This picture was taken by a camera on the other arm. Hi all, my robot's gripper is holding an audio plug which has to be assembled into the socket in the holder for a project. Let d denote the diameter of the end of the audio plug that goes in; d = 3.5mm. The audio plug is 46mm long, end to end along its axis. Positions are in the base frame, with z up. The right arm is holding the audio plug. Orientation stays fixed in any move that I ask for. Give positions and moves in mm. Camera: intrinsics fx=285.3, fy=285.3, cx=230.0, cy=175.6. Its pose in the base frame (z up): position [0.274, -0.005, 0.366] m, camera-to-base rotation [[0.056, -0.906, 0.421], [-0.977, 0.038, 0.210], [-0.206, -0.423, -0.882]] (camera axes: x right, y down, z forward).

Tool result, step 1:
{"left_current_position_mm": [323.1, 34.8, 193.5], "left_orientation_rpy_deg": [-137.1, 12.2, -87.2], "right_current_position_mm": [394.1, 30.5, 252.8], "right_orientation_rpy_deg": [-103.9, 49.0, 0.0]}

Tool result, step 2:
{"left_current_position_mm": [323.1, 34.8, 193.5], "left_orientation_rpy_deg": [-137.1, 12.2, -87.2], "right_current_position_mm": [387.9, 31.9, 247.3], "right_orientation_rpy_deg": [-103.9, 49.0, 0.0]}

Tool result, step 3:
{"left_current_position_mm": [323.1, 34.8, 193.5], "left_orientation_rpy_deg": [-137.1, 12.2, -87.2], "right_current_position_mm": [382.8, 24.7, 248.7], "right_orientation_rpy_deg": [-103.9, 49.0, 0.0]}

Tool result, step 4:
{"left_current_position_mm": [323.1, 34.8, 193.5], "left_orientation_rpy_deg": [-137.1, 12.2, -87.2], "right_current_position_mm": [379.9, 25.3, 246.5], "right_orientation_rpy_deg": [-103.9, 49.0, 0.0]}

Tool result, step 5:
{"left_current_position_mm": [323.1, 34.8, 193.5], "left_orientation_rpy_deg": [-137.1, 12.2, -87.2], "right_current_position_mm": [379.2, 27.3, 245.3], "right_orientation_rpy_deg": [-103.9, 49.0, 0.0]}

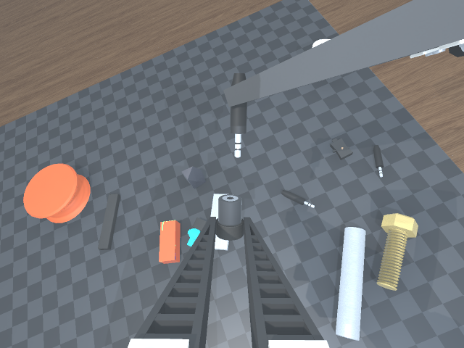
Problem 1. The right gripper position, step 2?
[387.9, 31.9, 247.3]
